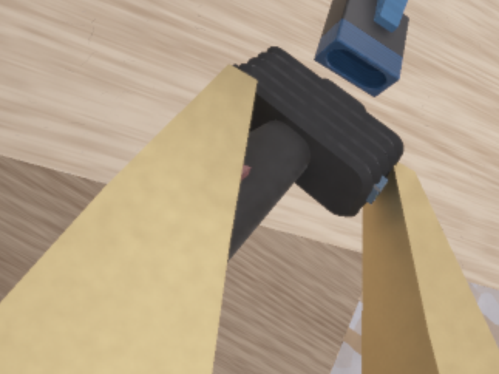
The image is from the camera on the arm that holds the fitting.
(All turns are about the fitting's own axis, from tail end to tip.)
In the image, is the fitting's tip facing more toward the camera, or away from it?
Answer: Away

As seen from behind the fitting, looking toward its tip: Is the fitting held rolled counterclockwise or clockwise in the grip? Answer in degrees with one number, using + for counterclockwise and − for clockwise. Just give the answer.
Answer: +19
